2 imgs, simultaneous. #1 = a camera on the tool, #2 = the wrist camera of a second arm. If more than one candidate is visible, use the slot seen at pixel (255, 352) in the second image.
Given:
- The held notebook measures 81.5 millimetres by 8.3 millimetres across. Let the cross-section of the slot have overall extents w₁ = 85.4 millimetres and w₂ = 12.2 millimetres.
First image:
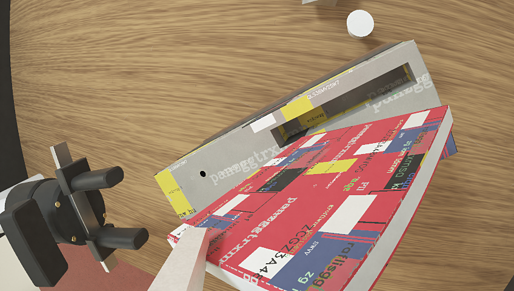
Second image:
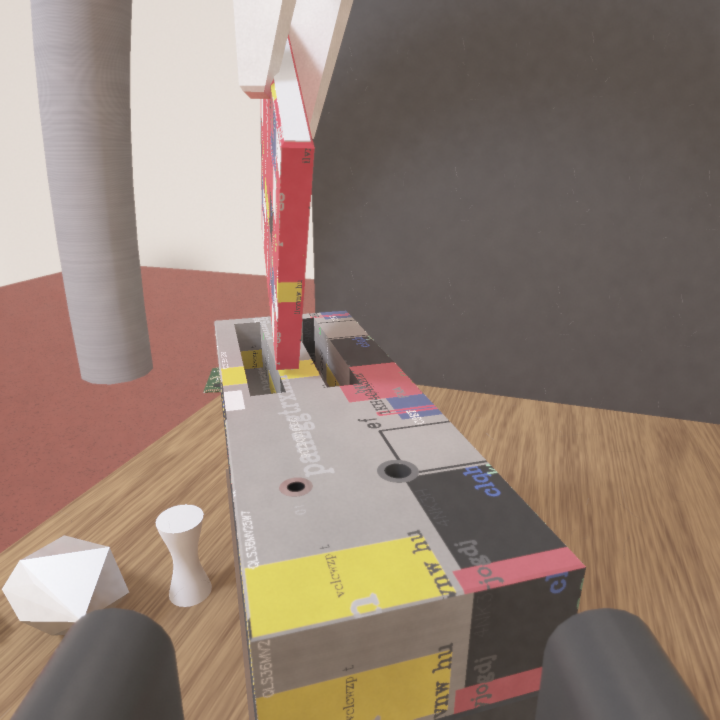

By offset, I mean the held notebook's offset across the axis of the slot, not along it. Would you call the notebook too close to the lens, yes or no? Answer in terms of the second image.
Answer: No
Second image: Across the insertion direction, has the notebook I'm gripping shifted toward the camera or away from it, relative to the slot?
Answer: It has shifted away from the camera.
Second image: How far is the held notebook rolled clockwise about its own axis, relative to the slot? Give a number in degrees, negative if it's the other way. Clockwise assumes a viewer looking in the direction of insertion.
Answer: +3.6
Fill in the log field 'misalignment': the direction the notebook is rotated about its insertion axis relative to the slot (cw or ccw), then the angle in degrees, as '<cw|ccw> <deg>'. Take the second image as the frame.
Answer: cw 3.6
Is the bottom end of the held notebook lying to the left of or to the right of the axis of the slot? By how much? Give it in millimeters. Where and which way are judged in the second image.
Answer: 10.7 mm right
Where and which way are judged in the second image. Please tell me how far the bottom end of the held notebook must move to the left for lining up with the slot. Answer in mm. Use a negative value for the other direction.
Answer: +10.7
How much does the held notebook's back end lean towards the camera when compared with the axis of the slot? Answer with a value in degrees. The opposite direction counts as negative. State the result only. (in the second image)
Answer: +30.5
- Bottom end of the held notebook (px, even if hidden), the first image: (367, 130)
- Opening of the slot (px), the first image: (342, 107)
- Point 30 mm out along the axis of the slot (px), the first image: (340, 119)
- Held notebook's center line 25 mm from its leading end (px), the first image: (341, 157)
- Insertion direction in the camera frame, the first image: [0.32, -0.30, 0.90]
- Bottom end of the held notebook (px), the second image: (278, 294)
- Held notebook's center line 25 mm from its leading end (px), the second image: (279, 246)
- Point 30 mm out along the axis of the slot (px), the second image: (250, 280)
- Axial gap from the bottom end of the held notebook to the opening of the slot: 21.7 mm
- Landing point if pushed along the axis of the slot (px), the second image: (281, 343)
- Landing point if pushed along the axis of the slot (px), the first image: (365, 119)
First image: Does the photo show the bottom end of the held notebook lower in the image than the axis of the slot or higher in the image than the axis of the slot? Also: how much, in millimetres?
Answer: 5.7 mm lower
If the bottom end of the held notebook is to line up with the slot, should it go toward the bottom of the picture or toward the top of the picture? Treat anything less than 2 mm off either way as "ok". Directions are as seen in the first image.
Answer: Up
